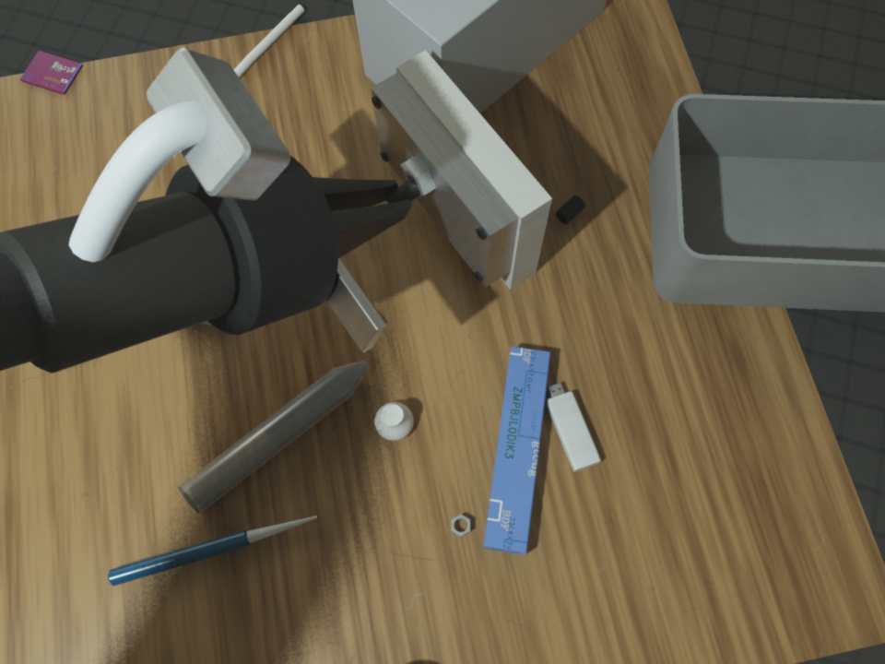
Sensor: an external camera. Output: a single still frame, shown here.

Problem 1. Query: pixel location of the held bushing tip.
[414, 187]

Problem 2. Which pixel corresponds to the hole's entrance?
[411, 180]

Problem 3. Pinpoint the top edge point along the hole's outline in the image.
[406, 171]

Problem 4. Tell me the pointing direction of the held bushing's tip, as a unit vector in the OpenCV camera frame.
[0.79, -0.61, 0.00]

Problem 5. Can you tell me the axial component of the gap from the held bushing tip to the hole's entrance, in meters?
0.0011 m

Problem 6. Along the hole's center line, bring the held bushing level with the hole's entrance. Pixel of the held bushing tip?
[415, 186]

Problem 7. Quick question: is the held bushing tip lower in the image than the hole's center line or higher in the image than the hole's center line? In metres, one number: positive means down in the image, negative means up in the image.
0.0037

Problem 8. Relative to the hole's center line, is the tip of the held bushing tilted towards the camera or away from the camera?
Towards

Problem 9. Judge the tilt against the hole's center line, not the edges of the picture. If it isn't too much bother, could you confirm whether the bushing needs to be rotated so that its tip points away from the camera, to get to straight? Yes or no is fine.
Yes

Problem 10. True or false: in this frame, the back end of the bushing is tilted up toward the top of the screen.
False

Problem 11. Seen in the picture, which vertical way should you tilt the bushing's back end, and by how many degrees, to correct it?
Up, 6°
